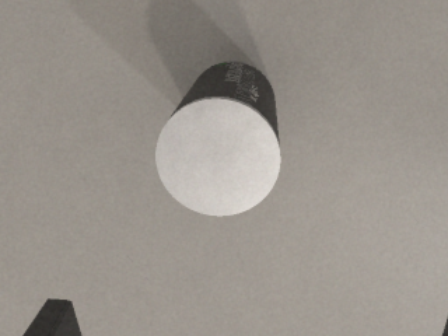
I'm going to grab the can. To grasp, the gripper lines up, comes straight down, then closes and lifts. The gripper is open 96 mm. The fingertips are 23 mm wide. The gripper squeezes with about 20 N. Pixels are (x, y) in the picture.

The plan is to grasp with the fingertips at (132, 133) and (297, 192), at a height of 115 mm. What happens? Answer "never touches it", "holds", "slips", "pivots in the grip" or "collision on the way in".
holds
